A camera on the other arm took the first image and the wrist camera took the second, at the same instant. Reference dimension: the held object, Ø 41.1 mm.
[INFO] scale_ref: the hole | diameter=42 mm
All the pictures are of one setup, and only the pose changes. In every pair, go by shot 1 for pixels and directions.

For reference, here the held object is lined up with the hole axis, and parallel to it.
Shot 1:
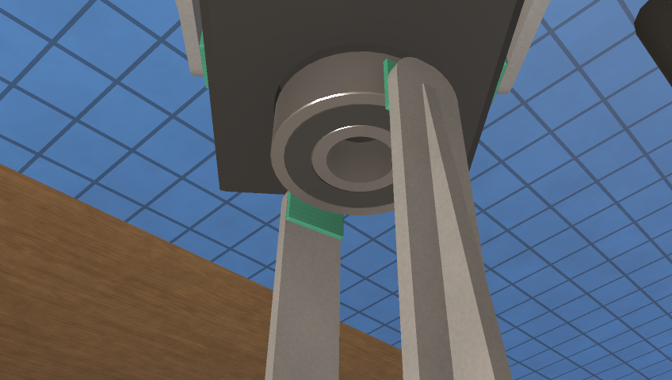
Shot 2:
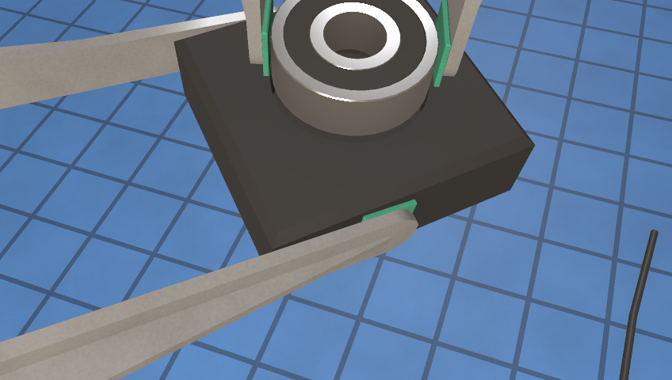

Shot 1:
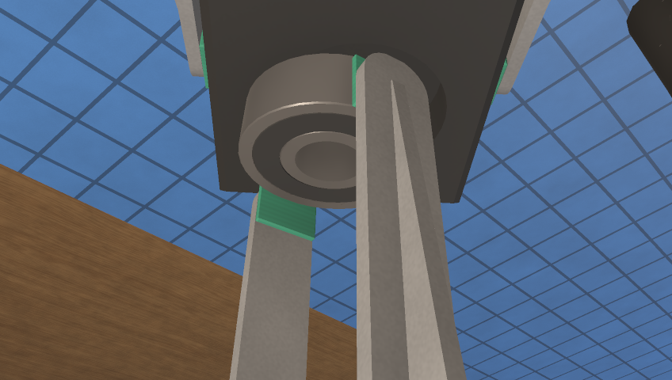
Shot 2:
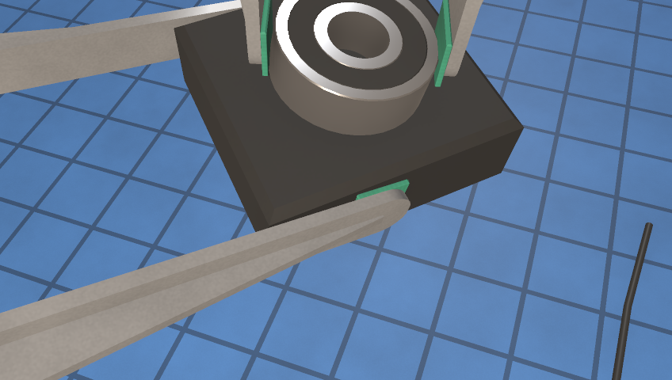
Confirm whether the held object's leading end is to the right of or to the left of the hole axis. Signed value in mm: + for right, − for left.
-6.3
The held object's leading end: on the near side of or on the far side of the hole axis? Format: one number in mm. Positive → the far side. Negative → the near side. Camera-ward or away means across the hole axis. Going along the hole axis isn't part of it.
-3.4
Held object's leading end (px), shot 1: (333, 115)
